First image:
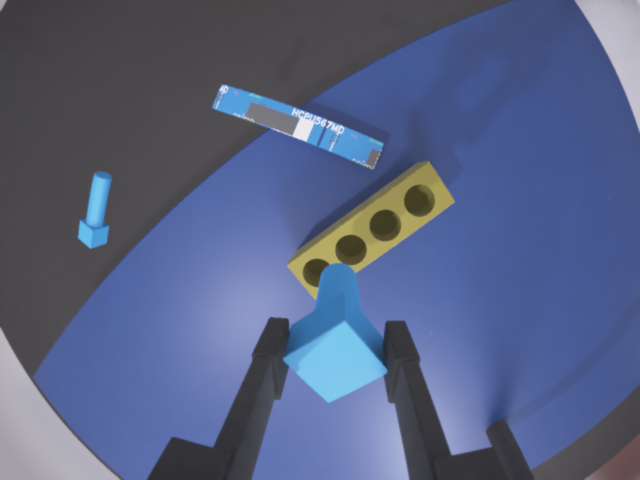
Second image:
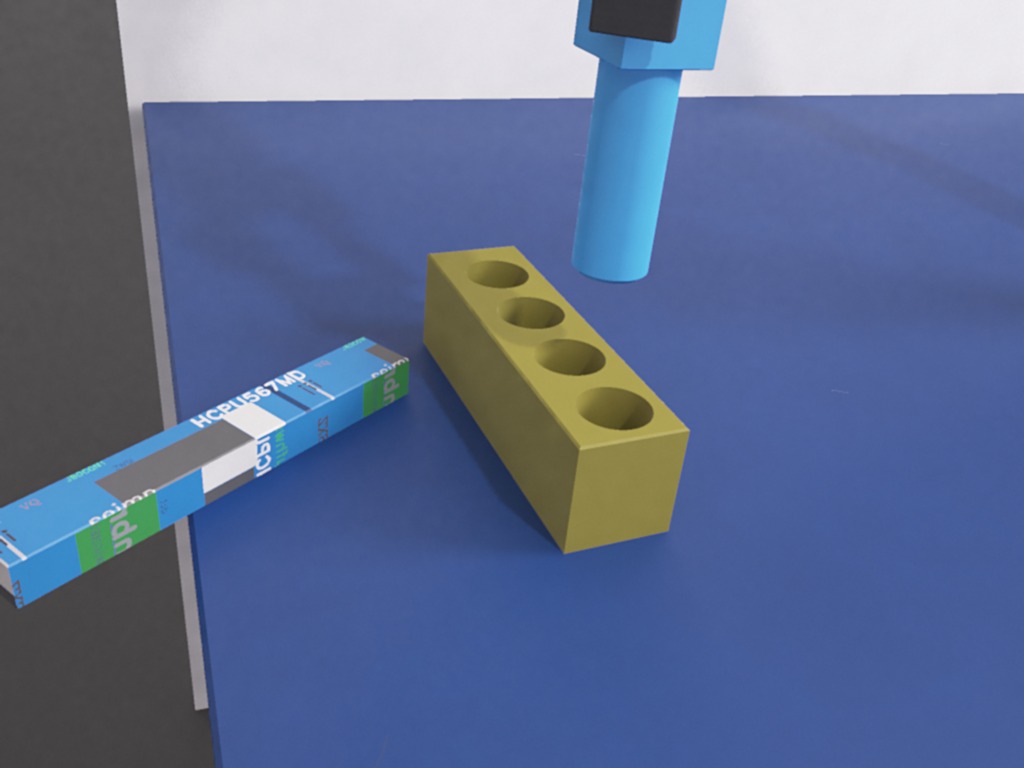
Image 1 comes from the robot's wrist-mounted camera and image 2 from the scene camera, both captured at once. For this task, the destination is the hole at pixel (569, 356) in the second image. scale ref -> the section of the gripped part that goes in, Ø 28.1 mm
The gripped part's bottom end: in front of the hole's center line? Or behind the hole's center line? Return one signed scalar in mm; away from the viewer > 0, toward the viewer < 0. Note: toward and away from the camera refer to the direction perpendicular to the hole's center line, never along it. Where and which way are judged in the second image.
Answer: -10.4
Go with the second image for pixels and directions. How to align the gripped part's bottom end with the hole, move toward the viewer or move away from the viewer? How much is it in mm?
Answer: Away, 10.4 mm
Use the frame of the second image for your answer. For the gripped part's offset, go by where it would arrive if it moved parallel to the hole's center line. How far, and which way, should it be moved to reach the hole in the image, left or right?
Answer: 10.1 mm left
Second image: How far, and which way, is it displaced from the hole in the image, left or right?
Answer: 10.1 mm right
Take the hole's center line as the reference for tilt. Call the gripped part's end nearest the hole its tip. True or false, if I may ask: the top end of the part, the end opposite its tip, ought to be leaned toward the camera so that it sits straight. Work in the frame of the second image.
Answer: True
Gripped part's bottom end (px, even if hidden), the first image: (338, 279)
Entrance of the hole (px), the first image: (350, 250)
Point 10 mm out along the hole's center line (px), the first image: (350, 253)
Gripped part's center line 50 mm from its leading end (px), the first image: (337, 308)
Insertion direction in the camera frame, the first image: [0.09, -0.21, 0.97]
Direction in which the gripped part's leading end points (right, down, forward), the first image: [0.05, -0.21, 0.98]
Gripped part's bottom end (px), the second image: (608, 270)
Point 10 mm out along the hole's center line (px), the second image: (572, 334)
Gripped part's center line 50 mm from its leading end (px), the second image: (629, 135)
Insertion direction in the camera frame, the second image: [-0.09, 0.85, 0.52]
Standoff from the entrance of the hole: 44.2 mm
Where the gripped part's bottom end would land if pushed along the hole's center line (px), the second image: (593, 373)
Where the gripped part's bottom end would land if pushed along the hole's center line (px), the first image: (340, 261)
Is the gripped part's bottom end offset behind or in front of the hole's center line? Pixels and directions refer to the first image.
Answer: Behind
